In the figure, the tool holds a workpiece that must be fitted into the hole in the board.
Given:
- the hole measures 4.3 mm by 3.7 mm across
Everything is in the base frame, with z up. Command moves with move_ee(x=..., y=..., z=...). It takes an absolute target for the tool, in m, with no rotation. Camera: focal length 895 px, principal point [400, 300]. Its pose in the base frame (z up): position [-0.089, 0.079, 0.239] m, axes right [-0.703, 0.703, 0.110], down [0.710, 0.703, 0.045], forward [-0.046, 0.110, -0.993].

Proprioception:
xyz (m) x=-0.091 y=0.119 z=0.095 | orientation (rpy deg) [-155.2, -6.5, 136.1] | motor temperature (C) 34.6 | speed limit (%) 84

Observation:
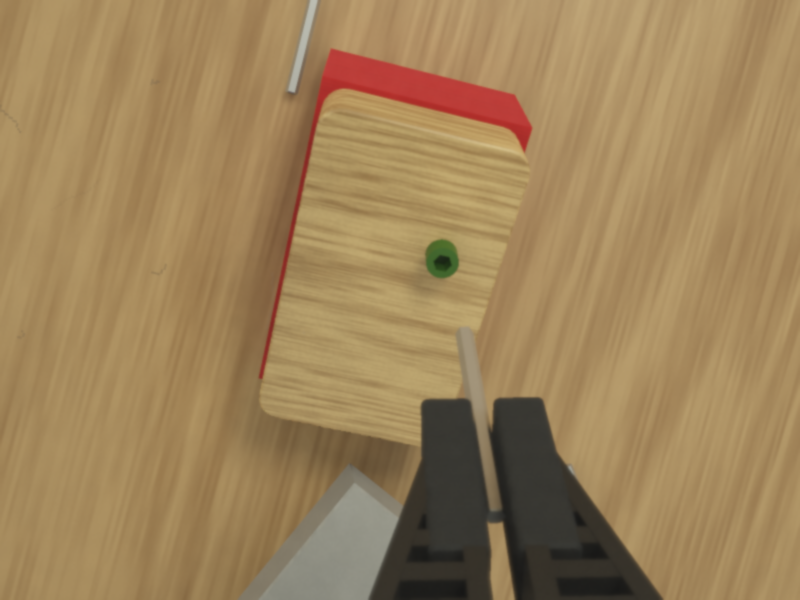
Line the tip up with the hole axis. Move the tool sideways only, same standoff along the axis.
move_ee(x=-0.090, y=0.117, z=0.095)

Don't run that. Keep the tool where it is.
move_ee(x=-0.091, y=0.119, z=0.095)
